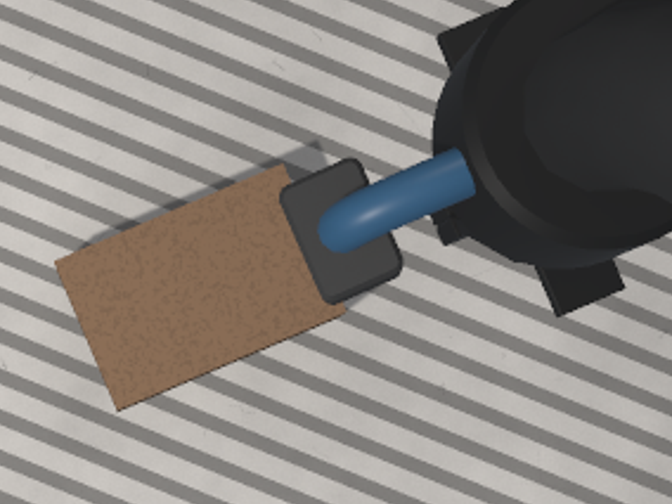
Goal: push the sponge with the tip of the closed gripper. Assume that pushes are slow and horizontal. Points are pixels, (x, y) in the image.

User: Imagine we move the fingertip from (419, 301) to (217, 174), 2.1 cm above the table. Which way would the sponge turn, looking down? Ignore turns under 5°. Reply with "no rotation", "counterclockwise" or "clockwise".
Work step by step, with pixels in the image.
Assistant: In the image, it goes mostly left.
The center of mass is at (198, 290).
The push's line passes above the center of mass.
Pushing left, above the center of mass, turns it counterclockwise.
Answer: counterclockwise
